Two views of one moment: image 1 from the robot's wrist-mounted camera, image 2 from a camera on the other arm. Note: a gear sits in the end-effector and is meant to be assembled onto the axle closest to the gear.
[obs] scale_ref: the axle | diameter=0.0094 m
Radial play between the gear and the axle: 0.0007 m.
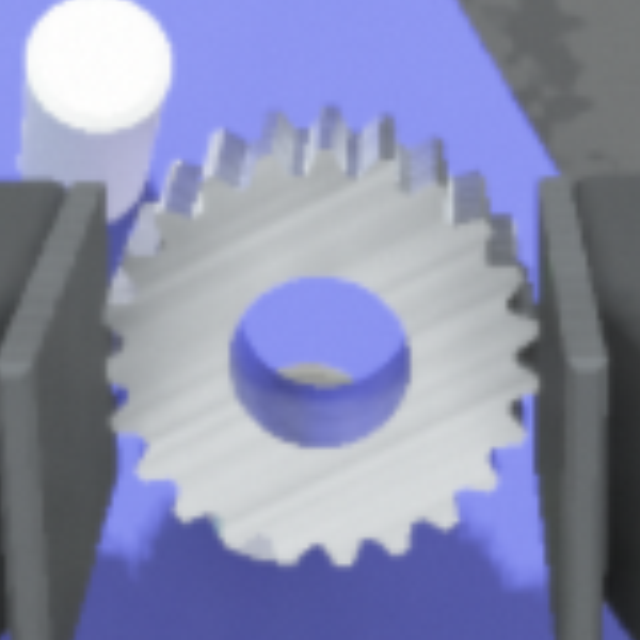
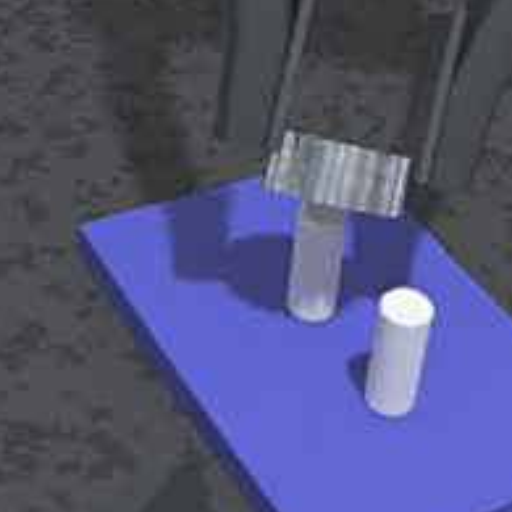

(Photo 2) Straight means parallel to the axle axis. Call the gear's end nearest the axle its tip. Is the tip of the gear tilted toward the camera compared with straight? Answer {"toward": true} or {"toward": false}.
{"toward": true}

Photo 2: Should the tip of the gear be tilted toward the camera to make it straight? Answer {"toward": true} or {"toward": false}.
{"toward": false}

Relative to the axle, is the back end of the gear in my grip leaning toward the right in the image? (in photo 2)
Yes

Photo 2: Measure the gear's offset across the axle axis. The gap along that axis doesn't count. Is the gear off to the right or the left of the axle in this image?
The right

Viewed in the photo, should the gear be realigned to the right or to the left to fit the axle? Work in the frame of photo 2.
Left

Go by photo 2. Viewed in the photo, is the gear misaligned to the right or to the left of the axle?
Right

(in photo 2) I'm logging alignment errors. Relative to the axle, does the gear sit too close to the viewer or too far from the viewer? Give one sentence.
It sits too close to the viewer.

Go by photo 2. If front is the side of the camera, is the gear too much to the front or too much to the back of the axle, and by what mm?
Too much to the front, 6 mm.
